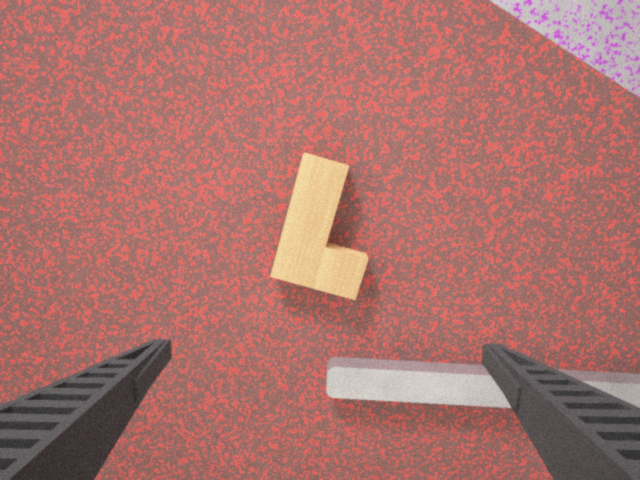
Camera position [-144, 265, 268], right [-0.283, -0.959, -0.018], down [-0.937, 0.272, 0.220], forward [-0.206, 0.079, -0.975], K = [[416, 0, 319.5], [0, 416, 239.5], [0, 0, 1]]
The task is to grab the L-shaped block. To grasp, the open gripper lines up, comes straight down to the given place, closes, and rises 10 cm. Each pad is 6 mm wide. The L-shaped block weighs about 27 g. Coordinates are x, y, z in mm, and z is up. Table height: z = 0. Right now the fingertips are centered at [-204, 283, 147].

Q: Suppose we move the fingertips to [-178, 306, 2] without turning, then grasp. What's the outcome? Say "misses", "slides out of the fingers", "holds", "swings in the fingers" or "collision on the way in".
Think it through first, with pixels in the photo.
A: Open fingertips: [206, 216] and [357, 217]
Their height above the table: 2 mm
Way in: clear.
The fingers overlap it by 12 mm from their tips.
Width at the pads: 27 mm
Once gripped, the pads press on it head-on.
Weight: about 27 g
Center of mass: [317, 234], 12 mm horizontally from the middle of where it's gripped
The pads can hold that.
Answer: holds

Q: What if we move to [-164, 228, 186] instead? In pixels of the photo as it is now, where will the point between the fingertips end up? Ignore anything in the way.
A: [538, 194]

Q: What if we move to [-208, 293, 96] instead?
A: [306, 307]
